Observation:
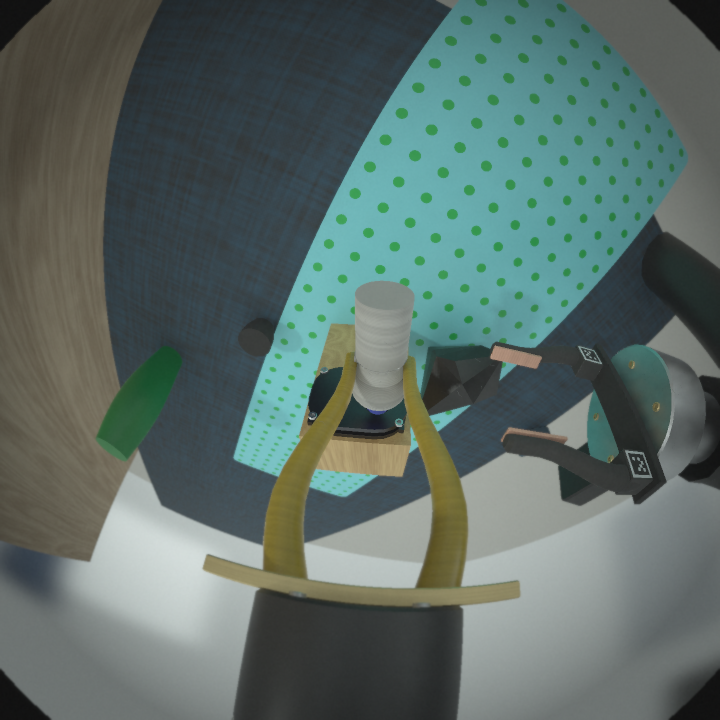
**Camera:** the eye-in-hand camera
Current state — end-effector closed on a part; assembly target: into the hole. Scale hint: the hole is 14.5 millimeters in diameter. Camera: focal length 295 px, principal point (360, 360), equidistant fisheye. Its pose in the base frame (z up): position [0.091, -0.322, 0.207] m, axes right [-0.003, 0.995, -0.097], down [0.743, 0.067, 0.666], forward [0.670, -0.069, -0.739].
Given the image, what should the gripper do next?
Move the part 6.4 mm away from the camera. Then guide it straight in.
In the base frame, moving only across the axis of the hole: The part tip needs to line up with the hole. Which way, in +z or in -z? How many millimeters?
-z, 6.4 mm
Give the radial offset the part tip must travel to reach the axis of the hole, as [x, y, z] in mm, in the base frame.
[0.0, 0.0, -6.4]
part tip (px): (377, 405)
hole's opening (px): (377, 404)
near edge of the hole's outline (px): (376, 414)
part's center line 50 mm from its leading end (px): (382, 335)
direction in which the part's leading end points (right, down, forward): [0.00, 0.74, 0.67]
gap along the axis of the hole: 6.9 mm
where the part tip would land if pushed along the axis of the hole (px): (376, 413)
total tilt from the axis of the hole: 0°
